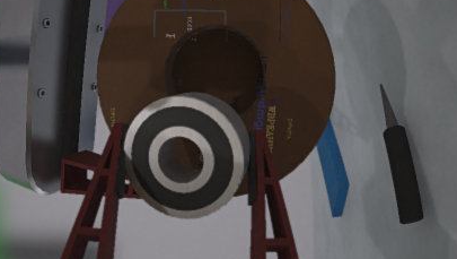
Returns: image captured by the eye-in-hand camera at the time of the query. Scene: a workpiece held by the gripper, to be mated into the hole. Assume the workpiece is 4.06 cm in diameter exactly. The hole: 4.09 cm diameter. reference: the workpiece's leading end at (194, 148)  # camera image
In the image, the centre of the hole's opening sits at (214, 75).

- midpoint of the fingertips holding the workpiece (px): (189, 130)

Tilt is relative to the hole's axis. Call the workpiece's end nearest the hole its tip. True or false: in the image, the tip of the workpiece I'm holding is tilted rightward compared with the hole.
True

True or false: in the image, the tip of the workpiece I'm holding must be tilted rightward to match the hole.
False
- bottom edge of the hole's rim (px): (213, 126)

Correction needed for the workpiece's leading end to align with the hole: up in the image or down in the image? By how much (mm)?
25.5 mm up

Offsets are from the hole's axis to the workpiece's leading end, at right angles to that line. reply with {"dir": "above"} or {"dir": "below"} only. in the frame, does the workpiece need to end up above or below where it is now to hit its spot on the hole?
{"dir": "above"}
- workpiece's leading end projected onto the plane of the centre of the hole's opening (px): (200, 137)
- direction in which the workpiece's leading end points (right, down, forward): [0.37, -0.21, 0.91]
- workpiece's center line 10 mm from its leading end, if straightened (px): (190, 155)
